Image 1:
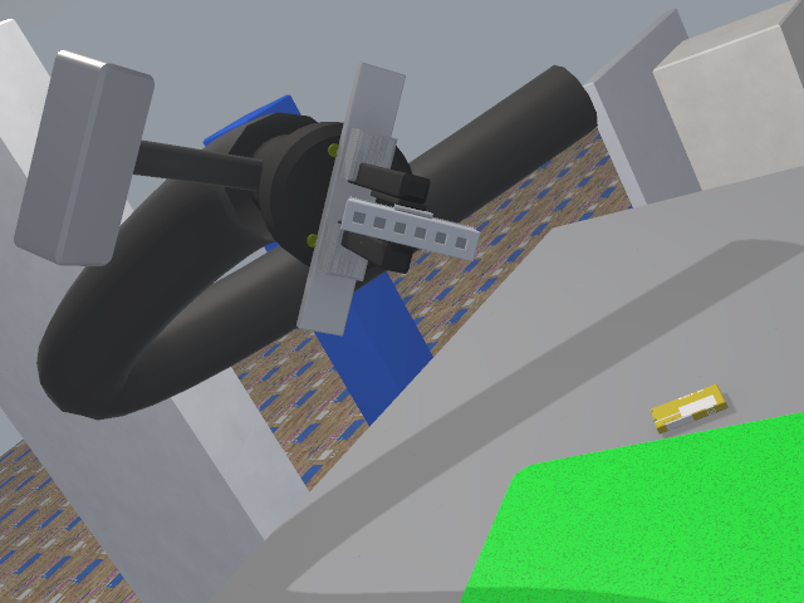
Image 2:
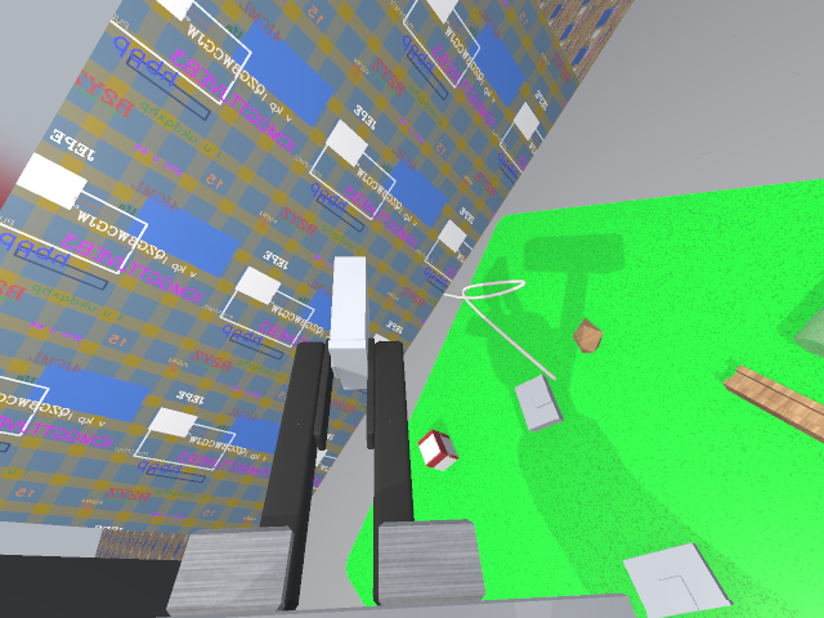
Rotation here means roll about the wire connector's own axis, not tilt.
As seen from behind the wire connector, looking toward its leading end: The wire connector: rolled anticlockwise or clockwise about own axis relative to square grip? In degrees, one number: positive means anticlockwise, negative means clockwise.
0

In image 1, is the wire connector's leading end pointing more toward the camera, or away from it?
Toward
